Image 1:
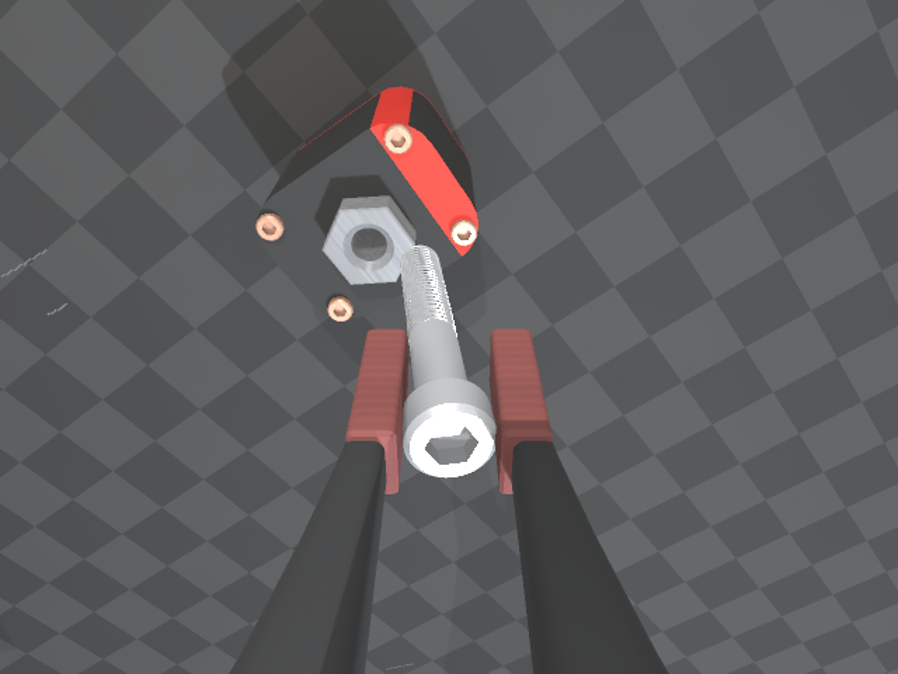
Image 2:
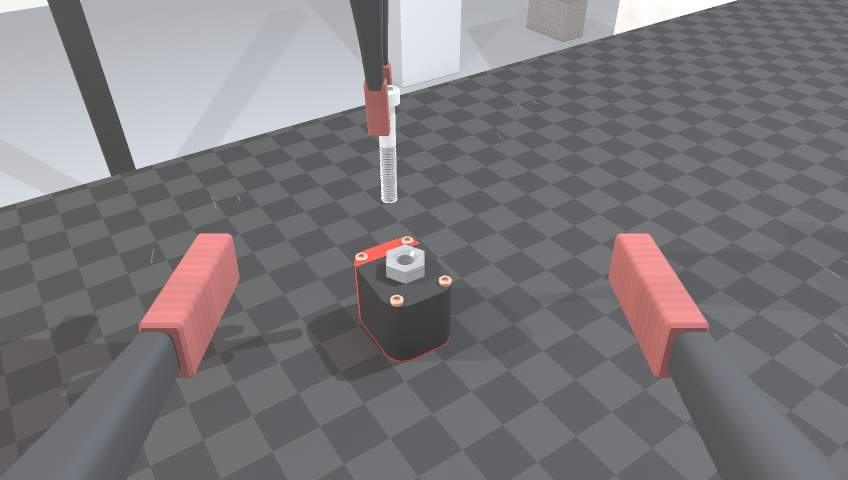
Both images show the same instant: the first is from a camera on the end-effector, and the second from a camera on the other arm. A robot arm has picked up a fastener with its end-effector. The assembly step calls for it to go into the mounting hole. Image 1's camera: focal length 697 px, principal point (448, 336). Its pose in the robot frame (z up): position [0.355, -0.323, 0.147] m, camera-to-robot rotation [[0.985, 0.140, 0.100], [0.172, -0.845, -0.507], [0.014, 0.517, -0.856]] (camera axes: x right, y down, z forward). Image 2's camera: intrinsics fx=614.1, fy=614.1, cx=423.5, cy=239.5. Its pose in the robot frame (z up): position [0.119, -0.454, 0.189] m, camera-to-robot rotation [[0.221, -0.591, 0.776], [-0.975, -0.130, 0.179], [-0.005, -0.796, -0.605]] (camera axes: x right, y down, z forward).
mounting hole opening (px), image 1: (368, 247)
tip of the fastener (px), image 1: (419, 262)
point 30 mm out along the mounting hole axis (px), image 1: (355, 309)
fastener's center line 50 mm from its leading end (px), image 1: (447, 419)
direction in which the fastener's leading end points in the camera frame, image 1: [-0.11, -0.51, 0.85]
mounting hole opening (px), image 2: (405, 257)
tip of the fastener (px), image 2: (389, 199)
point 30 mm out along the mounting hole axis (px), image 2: (403, 207)
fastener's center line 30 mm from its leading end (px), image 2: (387, 142)
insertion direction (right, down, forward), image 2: [0.00, 0.80, 0.60]
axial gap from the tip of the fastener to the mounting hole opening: 2.58 cm
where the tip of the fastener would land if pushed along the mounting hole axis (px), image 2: (391, 241)
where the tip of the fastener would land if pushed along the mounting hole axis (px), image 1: (422, 214)
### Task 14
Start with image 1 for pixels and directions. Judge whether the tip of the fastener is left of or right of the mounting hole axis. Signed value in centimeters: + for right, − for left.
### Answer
1.12
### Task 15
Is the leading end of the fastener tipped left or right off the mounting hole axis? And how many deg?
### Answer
left, 5°
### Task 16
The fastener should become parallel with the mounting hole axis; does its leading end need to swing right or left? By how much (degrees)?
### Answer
right, 5°
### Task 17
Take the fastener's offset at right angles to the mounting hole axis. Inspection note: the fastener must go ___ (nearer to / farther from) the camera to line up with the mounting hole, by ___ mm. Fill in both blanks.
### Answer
Farther from, 10.1 mm
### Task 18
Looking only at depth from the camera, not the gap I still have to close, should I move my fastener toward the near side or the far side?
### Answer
Toward the far side.
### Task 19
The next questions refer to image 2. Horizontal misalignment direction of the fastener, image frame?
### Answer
left
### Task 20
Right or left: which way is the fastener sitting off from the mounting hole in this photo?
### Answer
left
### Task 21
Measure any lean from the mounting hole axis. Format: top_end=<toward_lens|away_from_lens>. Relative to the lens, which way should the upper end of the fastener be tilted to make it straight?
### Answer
top_end=toward_lens
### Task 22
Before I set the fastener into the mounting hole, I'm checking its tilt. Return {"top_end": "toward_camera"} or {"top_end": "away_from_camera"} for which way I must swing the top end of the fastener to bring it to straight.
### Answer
{"top_end": "toward_camera"}
